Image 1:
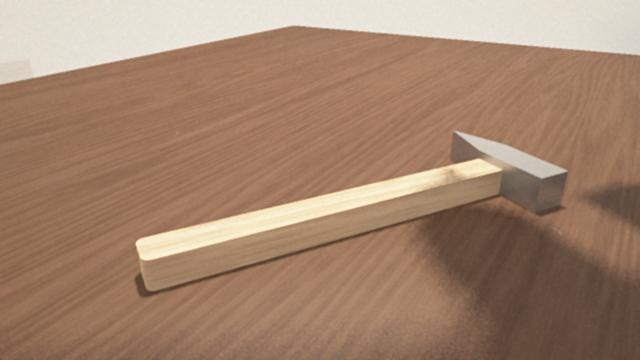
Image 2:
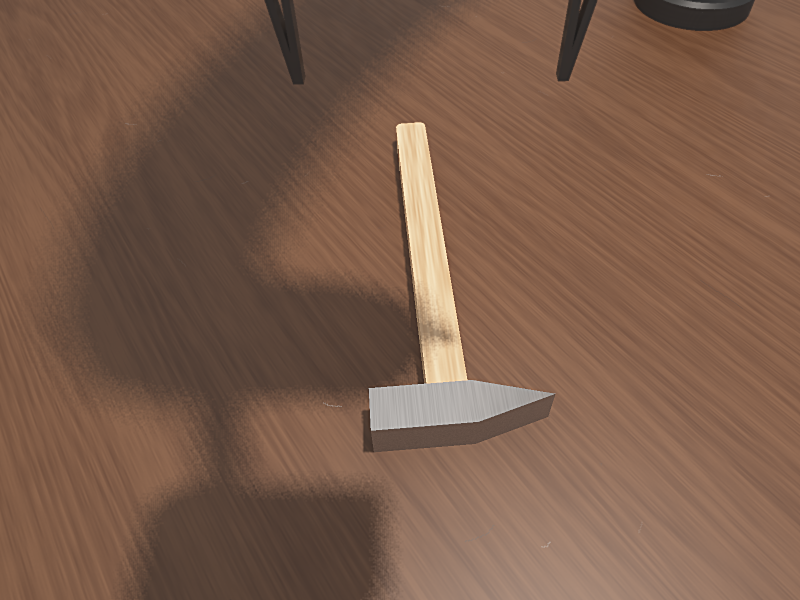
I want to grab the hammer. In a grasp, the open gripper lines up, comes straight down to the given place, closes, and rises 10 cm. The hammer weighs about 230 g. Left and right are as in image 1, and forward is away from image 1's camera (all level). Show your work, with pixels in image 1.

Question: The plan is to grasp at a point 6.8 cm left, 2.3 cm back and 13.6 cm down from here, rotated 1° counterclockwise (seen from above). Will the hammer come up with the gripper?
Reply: Open fingertips: (322, 164) and (385, 223)
Their height above the table: 1.8 cm
Way in: clear.
Between the pads: nothing. They close 0.2 cm short of it.
Answer: No
